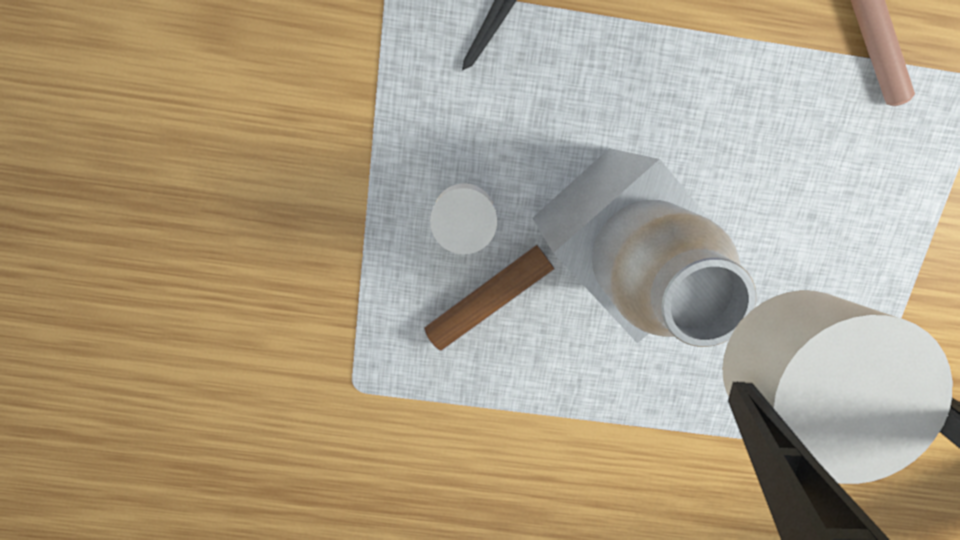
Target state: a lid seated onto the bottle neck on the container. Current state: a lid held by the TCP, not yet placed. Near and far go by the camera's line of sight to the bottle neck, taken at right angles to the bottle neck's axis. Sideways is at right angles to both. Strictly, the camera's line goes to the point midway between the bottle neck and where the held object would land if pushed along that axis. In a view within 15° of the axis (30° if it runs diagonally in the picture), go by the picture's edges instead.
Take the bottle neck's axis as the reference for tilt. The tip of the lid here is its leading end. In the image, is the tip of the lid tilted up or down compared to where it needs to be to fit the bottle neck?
down
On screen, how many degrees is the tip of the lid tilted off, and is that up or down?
5°, down
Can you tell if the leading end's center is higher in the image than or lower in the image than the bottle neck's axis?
Higher
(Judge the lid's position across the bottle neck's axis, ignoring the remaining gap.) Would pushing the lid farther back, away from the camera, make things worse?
Yes
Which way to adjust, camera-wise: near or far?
Near.
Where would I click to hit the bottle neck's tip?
x=709, y=304
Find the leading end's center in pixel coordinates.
x=795, y=362
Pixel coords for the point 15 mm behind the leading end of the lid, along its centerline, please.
x=840, y=388
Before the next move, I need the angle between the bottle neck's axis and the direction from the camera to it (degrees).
31
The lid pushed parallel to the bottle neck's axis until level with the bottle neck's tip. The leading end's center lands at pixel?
x=716, y=302
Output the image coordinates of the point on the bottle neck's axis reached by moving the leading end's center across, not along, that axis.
x=786, y=363
